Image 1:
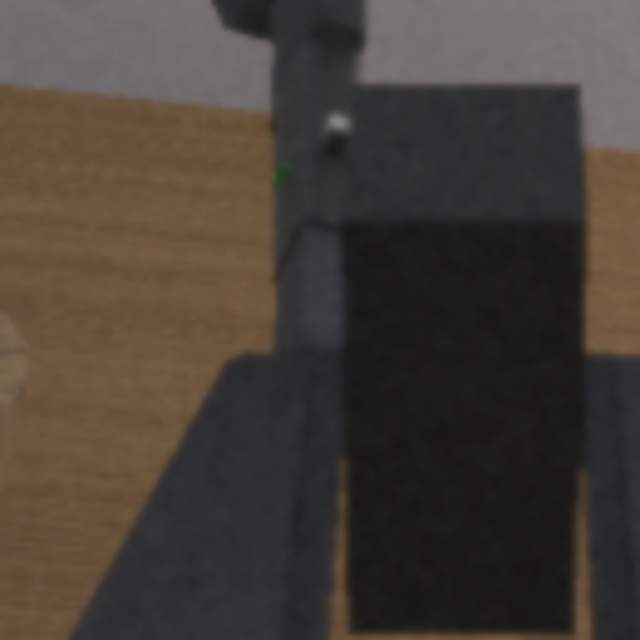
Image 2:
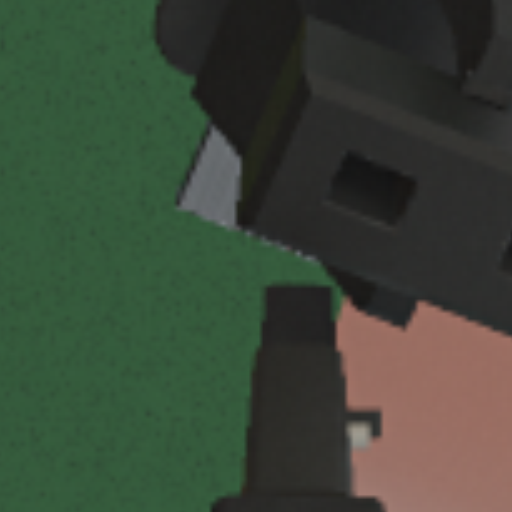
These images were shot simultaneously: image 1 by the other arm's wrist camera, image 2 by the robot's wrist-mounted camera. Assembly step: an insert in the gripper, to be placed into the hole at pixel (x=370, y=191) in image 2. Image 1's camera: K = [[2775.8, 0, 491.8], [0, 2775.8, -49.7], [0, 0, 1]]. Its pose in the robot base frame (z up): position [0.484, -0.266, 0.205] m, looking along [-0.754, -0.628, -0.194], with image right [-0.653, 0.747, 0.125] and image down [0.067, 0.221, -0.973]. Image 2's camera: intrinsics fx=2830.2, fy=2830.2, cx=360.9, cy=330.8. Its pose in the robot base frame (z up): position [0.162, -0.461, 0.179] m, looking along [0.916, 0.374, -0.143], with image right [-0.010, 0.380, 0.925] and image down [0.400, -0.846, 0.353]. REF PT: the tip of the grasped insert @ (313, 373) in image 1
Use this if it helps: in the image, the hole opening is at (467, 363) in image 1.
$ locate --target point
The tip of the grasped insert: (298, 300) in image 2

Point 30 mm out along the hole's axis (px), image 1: (469, 120)
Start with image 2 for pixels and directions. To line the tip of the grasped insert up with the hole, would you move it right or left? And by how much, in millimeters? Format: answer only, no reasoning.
5.4 mm right
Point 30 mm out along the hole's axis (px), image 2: (375, 342)
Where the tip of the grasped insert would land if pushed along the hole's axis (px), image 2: (298, 294)
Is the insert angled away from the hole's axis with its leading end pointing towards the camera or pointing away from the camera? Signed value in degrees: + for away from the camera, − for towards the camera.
-3.0
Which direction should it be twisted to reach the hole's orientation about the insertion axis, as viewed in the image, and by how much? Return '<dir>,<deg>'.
clockwise,22.1
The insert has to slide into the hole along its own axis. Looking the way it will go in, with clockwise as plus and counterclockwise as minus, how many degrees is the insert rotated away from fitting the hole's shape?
-22.1°
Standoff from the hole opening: 1.3 mm
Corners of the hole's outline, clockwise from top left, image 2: (345, 152), (417, 181), (395, 229), (324, 200)
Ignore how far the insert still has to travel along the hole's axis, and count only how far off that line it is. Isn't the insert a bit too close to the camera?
No
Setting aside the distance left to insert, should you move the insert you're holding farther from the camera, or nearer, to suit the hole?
Nearer
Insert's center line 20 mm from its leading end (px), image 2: (298, 419)
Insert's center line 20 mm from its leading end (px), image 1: (315, 197)
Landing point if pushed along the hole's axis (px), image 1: (312, 385)
